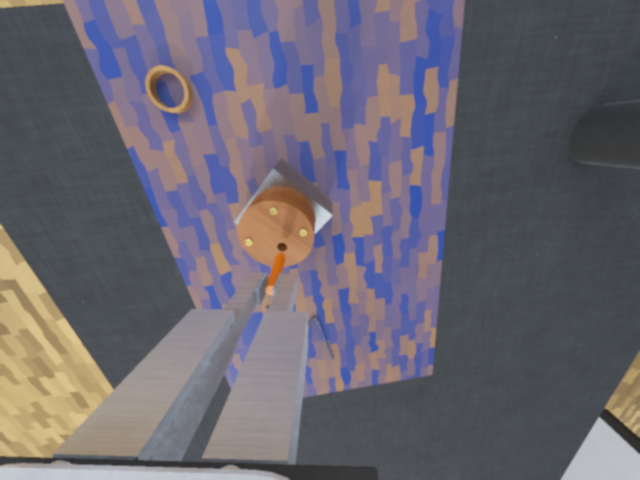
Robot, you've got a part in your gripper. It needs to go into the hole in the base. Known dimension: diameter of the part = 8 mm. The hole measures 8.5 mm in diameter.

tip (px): [281, 254]
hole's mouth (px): [282, 247]
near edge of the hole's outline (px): [283, 243]
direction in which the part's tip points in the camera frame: [0.02, -0.52, 0.85]
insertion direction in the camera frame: [0.02, -0.52, 0.86]
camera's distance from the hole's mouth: 20.1 cm
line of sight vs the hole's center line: 34°
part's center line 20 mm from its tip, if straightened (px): [276, 270]
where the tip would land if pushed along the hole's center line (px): [283, 248]
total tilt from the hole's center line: 1°
